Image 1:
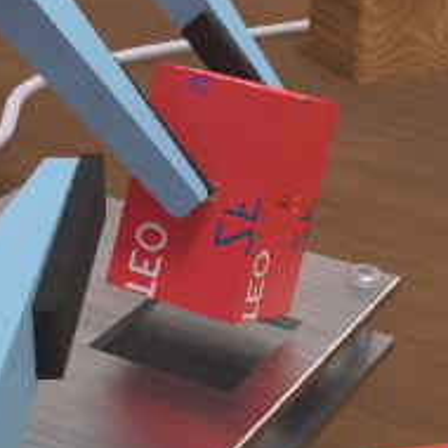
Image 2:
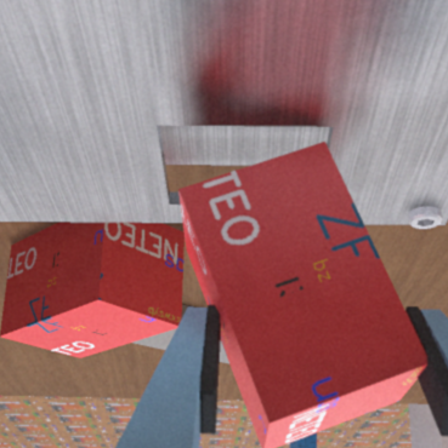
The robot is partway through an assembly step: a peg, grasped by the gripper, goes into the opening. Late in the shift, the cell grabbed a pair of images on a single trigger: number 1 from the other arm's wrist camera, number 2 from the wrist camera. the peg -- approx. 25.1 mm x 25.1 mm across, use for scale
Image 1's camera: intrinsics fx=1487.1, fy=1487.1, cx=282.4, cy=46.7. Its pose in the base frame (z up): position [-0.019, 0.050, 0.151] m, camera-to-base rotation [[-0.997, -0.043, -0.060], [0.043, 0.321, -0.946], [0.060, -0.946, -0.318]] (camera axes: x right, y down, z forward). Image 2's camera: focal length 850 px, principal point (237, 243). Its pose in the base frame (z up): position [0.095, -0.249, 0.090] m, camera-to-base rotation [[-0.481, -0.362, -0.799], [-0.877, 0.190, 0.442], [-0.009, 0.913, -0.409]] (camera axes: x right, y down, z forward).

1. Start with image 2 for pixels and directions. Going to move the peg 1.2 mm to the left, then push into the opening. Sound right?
Not yet. Tilt the peg's rear end 21 deg to the left, pivoting on its leading end. Then make that move, and push it straight in.
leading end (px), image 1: (199, 298)
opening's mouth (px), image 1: (197, 333)
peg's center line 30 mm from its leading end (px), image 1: (238, 135)
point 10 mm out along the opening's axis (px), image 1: (199, 283)
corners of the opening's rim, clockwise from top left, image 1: (85, 346), (169, 281), (304, 321), (230, 393)
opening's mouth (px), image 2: (244, 169)
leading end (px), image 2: (251, 199)
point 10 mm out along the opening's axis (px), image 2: (243, 219)
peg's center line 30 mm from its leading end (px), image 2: (317, 356)
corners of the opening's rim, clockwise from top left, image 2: (156, 125), (333, 126), (317, 206), (169, 204)
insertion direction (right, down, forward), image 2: [0.01, -0.91, 0.41]
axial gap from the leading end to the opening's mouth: 6.3 mm
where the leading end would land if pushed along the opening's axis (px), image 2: (251, 167)
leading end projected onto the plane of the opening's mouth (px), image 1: (198, 329)
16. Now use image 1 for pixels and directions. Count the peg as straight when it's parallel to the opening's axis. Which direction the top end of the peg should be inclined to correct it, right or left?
It should be inclined to the left.
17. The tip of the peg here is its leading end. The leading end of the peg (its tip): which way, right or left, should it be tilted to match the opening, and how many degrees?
Right, 11°
